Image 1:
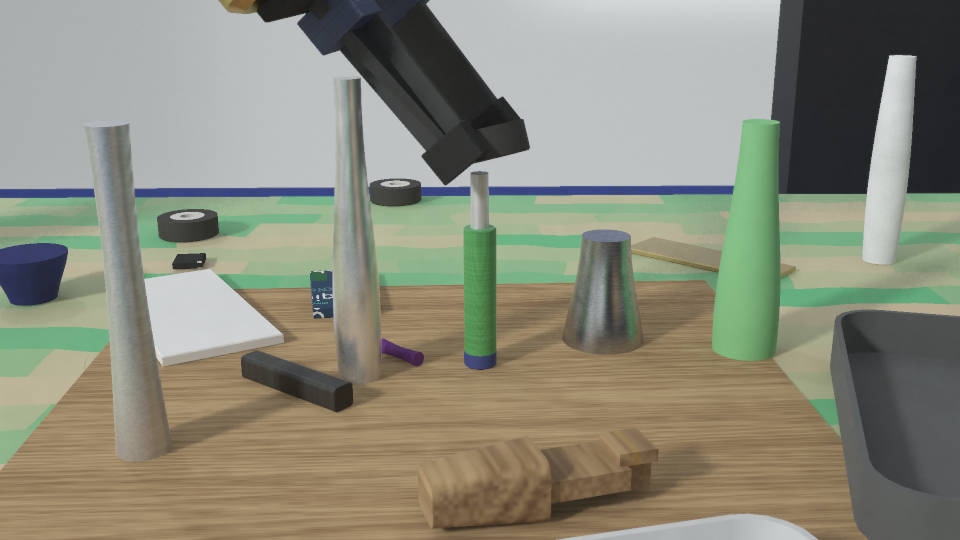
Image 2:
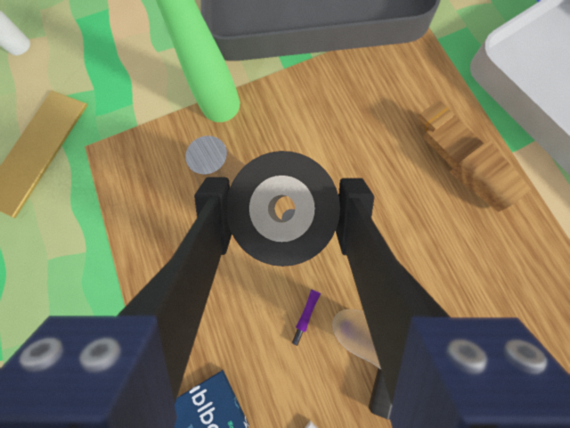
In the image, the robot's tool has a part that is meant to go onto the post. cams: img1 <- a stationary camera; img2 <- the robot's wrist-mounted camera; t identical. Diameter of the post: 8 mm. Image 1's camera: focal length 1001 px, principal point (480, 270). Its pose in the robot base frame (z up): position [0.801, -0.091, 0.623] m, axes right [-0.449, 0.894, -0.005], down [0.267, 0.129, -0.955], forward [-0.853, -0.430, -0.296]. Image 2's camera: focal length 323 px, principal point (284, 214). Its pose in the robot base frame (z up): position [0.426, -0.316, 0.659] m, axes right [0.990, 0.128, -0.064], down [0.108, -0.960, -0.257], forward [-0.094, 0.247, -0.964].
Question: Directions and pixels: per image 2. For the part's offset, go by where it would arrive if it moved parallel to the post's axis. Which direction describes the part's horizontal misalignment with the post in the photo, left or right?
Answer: Left

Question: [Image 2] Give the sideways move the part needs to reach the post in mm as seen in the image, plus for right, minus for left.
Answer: +1 mm

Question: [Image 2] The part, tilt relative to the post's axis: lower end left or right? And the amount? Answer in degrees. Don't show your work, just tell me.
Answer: right, 5.0 degrees

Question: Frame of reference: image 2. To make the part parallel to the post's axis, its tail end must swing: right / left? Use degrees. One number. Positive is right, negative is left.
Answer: 5.0

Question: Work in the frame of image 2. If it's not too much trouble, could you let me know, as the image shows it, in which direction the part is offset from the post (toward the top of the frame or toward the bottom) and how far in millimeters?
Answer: Toward the top of the frame, 3 mm

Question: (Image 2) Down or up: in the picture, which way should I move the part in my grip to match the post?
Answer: down

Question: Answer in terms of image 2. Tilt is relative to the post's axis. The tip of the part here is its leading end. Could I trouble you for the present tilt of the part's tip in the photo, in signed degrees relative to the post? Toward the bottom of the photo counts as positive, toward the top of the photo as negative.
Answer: -15.9°

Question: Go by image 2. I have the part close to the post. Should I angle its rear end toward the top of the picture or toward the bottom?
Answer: Top
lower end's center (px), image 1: (486, 160)
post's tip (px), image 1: (479, 173)
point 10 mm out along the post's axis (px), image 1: (479, 150)
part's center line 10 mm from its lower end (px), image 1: (480, 137)
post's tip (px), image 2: (291, 218)
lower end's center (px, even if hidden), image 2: (287, 208)
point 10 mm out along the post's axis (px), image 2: (290, 211)
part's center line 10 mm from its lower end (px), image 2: (283, 208)
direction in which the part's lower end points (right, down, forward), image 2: [0.15, -0.02, 0.99]
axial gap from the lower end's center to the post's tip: 6 mm
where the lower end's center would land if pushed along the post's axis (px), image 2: (287, 212)
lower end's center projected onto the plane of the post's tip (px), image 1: (486, 172)
